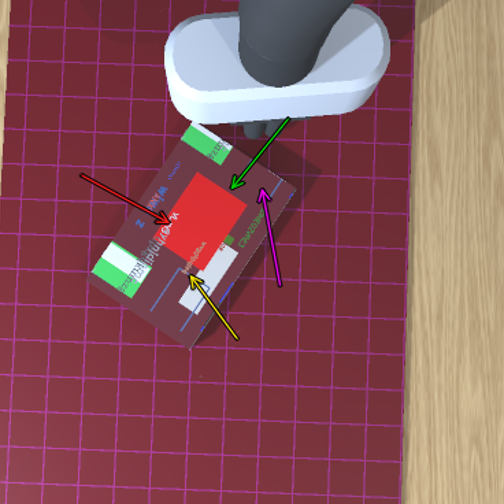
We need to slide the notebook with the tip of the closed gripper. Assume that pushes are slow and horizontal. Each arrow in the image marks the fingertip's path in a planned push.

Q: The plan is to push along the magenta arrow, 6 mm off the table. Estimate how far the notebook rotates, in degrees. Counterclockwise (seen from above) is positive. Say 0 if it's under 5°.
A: 22
